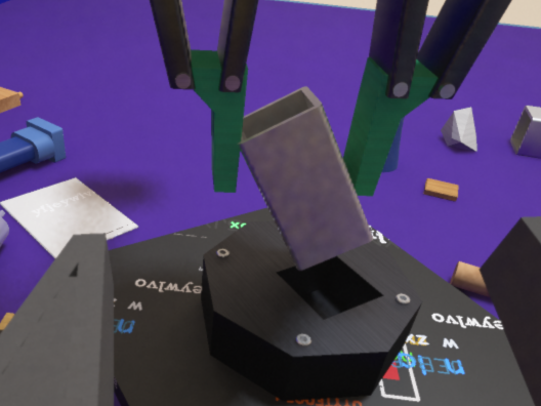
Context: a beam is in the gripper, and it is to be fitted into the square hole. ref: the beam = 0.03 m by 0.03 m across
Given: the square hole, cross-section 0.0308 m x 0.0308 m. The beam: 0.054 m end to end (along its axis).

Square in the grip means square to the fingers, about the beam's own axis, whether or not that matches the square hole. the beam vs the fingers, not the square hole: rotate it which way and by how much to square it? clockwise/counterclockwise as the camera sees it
counterclockwise, 2°

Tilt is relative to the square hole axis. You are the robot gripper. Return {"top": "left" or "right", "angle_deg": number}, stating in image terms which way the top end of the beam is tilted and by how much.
{"top": "left", "angle_deg": 30}

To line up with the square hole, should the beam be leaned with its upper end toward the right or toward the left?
Its upper end should be leaned toward the right.

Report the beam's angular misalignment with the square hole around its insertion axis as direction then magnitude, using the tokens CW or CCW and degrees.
CW 27

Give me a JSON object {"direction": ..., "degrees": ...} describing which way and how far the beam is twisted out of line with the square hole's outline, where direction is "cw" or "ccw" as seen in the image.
{"direction": "cw", "degrees": 27}

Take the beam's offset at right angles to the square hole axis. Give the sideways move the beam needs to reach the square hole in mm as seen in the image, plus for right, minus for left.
+5.0 mm

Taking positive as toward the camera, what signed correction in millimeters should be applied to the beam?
+6.4 mm

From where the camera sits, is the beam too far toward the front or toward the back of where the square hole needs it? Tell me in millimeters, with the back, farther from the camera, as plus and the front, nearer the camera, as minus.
+6.4 mm

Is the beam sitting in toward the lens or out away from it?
out
